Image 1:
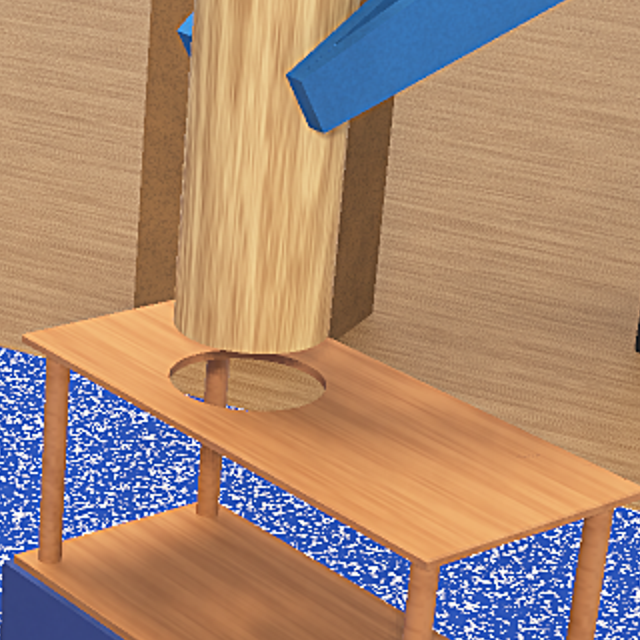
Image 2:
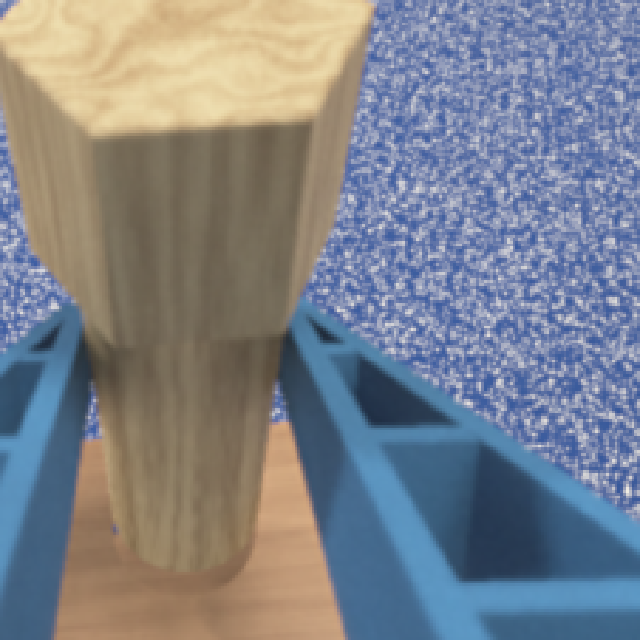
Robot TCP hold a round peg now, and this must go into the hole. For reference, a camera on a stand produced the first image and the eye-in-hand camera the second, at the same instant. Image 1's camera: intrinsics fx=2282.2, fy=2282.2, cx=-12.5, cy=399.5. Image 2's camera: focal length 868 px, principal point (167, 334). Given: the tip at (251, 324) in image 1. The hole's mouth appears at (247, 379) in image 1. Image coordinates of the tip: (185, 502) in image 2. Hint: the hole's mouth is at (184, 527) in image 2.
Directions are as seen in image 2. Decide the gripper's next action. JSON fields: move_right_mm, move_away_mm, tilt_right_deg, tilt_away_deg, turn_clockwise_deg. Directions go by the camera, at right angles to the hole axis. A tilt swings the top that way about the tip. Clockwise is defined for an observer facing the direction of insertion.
{"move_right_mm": -0.2, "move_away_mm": 0.0, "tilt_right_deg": 0, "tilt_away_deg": 0, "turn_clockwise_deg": 0}
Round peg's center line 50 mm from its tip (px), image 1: (271, 76)
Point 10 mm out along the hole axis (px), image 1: (251, 332)
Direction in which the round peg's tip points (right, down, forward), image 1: [-0.03, 0.92, 0.40]
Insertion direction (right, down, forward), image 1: [-0.03, 0.92, 0.40]
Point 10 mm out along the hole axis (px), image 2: (184, 506)
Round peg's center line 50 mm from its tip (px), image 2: (184, 359)
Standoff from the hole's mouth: 12 mm
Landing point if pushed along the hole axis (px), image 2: (185, 527)
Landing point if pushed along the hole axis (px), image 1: (246, 379)
